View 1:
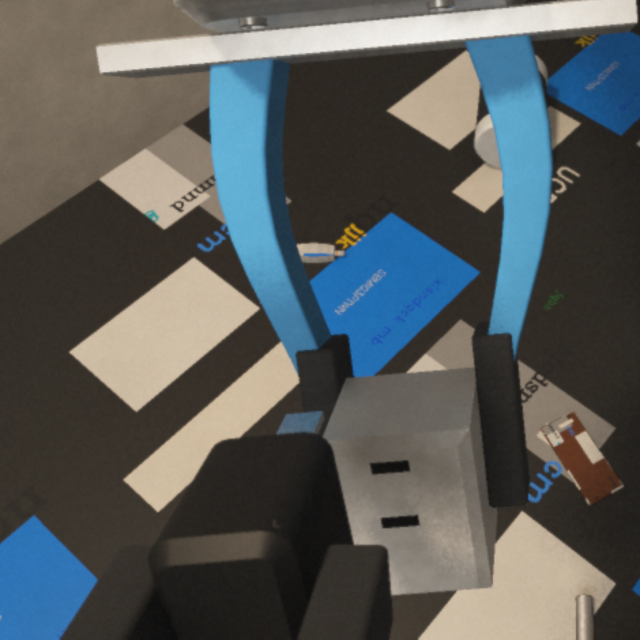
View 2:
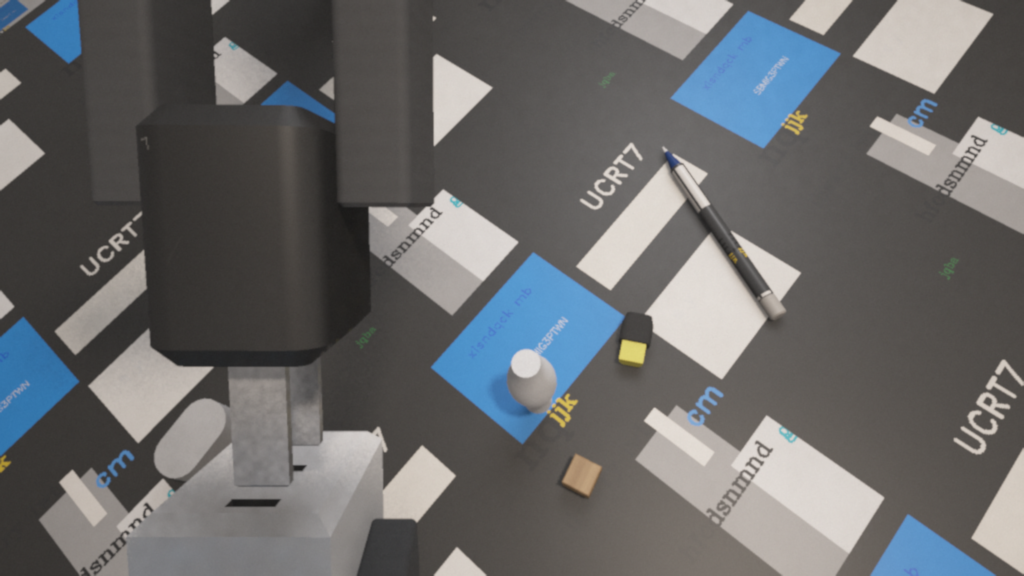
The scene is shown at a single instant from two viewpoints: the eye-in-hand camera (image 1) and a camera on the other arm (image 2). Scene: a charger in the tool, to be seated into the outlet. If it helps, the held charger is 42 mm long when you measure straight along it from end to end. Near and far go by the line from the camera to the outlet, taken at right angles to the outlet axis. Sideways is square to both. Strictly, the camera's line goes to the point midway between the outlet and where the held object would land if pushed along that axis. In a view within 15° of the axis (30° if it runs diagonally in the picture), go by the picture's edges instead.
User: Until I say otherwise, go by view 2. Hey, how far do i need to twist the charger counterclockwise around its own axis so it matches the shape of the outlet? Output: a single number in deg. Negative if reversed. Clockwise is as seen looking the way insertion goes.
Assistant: -1

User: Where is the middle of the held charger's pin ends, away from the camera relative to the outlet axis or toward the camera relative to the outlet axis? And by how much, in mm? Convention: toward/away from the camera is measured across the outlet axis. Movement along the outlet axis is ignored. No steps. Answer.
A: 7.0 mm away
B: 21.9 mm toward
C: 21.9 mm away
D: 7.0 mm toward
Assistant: B

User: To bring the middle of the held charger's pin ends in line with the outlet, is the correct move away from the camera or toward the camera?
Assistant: away

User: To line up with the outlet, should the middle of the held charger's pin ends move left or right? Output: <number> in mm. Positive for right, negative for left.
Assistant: -1.9

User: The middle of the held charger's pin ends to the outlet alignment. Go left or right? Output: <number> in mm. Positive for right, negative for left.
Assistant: -1.9

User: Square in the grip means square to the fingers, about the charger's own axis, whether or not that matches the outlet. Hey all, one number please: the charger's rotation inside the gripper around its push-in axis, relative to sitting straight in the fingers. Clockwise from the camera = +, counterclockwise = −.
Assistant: -6°
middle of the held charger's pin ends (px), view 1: [313, 446]
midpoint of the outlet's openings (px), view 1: [395, 494]
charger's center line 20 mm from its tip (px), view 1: [281, 522]
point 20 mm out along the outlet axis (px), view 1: [377, 567]
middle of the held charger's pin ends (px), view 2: [282, 463]
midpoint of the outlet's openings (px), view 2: [269, 484]
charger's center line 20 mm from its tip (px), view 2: [276, 305]
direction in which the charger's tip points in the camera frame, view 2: [-0.01, 0.99, 0.13]
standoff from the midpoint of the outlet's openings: 11.7 mm
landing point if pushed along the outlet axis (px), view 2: [286, 551]
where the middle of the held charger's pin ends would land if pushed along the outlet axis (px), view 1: [328, 410]

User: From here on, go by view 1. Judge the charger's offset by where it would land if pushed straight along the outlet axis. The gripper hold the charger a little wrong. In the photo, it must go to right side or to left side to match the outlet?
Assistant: Right side
